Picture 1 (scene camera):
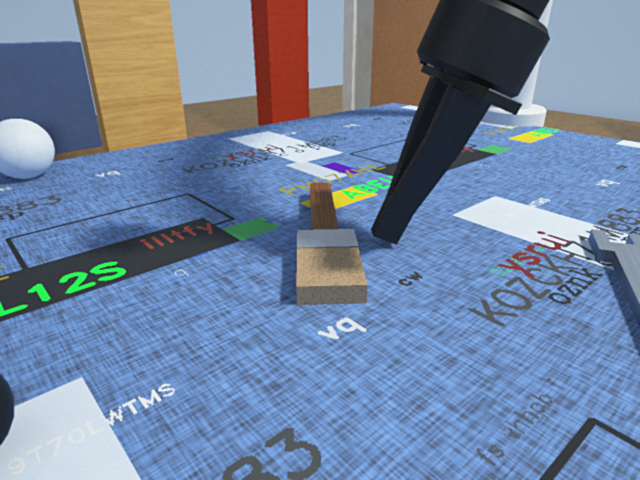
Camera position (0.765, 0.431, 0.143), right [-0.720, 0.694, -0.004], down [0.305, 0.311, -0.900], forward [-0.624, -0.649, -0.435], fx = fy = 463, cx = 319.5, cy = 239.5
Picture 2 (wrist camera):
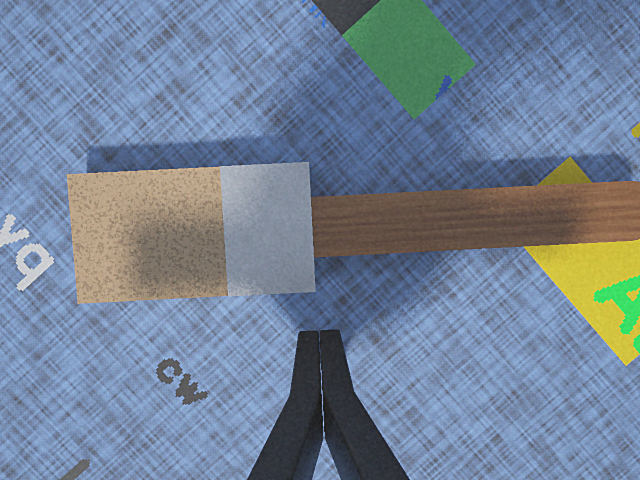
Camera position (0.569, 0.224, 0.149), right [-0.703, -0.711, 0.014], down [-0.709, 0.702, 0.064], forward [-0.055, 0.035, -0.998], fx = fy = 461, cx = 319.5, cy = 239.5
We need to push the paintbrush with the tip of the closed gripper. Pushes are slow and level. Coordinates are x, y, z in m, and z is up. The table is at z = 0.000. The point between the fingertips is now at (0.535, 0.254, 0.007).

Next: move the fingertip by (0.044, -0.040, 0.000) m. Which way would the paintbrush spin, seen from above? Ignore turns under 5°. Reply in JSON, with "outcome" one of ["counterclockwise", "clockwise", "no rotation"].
{"outcome": "clockwise"}
